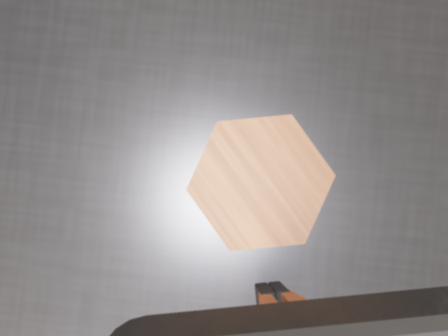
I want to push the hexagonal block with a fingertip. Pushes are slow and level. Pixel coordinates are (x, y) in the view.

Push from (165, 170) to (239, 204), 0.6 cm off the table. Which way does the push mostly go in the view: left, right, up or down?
right

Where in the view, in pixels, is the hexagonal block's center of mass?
(259, 183)

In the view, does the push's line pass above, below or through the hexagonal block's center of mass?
Below it

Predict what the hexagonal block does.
It slides, and turns counterclockwise by about 30° (seen from above).
